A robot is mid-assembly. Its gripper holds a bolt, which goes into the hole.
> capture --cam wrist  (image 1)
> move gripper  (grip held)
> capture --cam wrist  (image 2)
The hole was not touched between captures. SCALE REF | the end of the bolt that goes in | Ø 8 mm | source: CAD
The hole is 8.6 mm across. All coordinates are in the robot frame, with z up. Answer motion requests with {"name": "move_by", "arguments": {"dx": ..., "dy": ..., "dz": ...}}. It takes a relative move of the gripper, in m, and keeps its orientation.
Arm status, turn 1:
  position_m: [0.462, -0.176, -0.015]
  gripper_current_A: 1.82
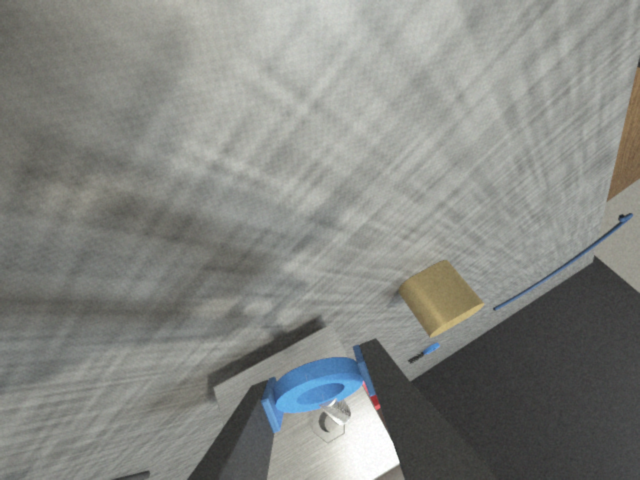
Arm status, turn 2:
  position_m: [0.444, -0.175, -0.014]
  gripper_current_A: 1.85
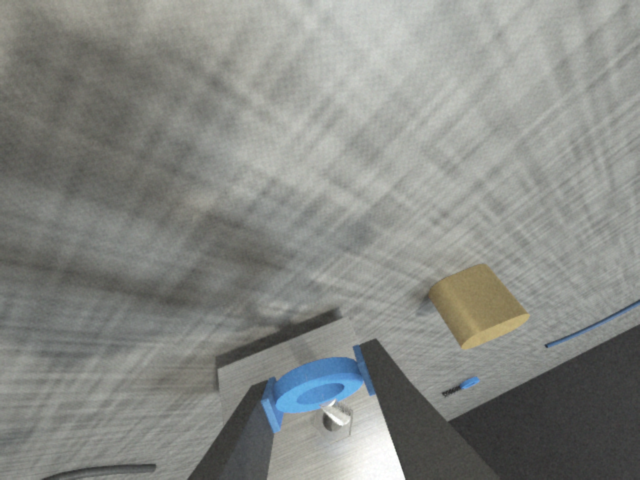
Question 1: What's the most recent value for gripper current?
1.85 A
